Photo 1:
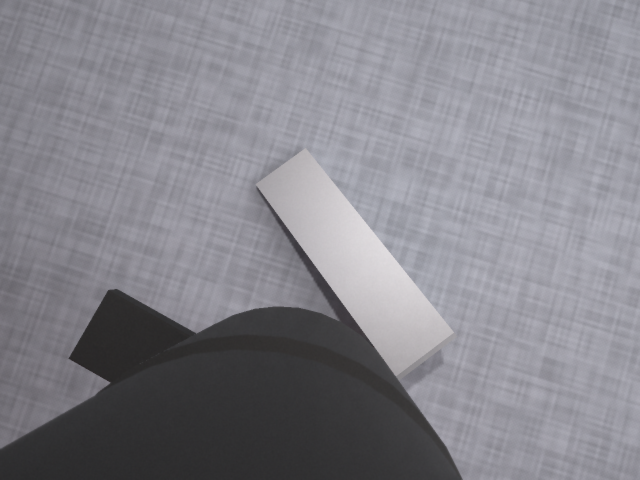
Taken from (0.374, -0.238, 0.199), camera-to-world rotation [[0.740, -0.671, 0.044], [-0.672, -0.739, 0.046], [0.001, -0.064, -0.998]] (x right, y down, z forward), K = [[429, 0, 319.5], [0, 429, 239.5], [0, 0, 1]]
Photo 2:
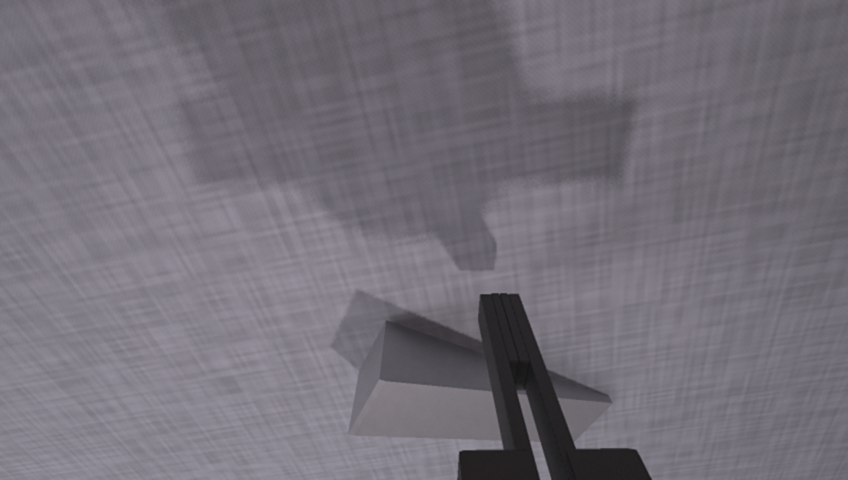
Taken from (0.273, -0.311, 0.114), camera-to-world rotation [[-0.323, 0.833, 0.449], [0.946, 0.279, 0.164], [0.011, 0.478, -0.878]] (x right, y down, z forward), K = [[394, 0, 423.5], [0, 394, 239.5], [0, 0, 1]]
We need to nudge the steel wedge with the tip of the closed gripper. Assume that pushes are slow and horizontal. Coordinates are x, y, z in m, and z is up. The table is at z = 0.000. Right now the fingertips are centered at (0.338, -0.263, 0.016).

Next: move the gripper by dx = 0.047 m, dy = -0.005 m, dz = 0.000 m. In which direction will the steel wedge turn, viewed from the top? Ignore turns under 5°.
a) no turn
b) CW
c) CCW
c
